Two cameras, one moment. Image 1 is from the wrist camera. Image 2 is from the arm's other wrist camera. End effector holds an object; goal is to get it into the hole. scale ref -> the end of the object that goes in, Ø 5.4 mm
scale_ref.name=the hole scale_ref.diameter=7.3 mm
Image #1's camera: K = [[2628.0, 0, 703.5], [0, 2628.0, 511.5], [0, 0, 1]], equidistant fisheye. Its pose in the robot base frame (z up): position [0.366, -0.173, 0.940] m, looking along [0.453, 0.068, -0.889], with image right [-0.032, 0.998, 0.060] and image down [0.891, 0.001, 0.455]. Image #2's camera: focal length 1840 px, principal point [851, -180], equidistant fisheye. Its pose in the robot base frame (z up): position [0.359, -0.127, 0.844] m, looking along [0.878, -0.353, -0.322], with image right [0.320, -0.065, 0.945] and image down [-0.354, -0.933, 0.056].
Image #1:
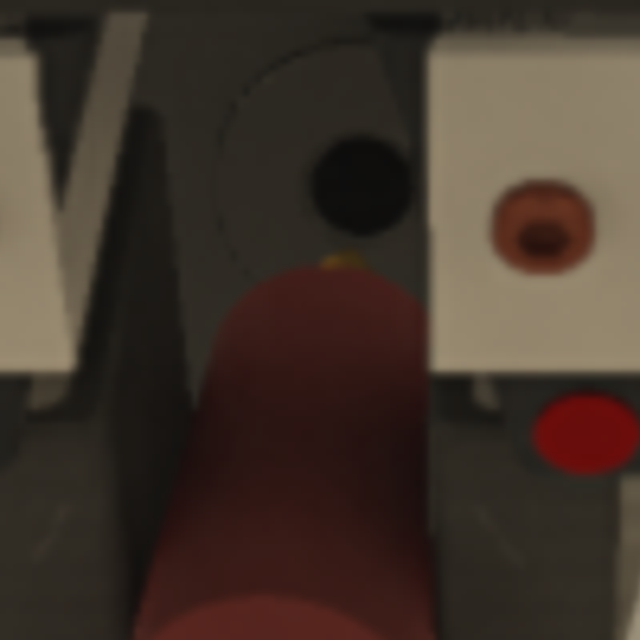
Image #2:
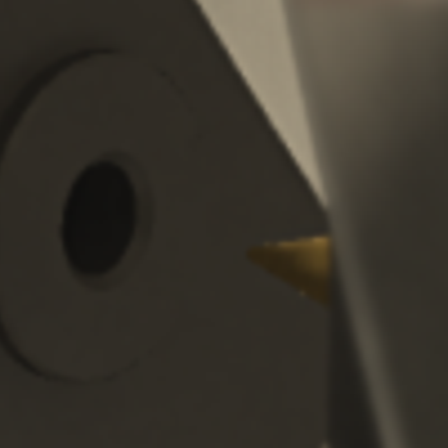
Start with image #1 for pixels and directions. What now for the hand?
It's lined up and straight, so slide it straight in.
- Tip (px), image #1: [351, 250]
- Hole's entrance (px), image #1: [361, 191]
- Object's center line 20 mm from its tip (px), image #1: [329, 374]
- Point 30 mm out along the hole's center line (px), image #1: [331, 365]
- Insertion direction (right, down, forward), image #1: [-0.06, -0.45, 0.89]
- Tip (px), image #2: [250, 253]
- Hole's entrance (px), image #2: [109, 221]
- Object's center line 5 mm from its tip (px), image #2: [319, 268]
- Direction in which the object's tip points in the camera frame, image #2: [-0.95, -0.06, 0.32]
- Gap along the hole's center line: 11 mm
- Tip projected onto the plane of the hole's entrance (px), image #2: [109, 221]
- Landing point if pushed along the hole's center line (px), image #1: [361, 191]
